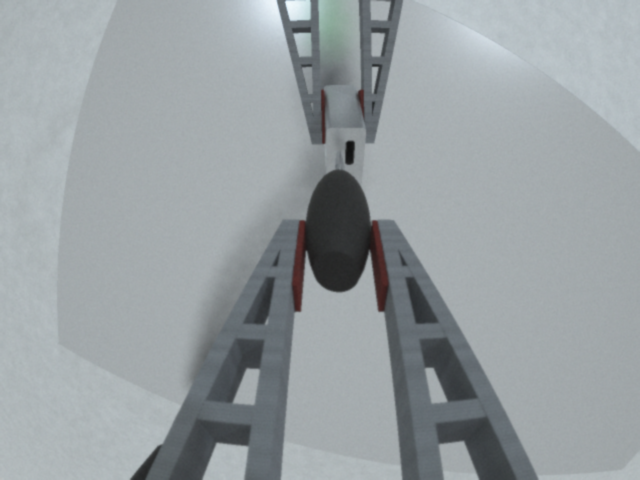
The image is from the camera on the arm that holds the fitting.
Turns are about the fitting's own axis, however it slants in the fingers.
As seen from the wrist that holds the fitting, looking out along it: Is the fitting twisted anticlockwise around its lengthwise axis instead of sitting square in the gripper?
yes

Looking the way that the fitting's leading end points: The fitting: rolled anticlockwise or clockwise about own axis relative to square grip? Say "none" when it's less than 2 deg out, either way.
anticlockwise

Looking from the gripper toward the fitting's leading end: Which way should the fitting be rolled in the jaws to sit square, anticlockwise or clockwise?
clockwise

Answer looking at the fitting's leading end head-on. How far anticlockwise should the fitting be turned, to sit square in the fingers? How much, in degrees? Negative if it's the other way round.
13
